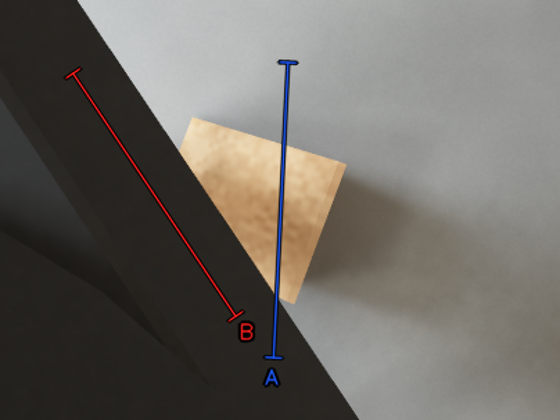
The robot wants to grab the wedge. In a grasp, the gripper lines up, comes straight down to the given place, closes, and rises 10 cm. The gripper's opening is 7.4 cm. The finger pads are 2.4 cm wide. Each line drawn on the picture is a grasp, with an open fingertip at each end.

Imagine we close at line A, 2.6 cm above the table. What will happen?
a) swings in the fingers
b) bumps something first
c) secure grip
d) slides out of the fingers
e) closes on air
c
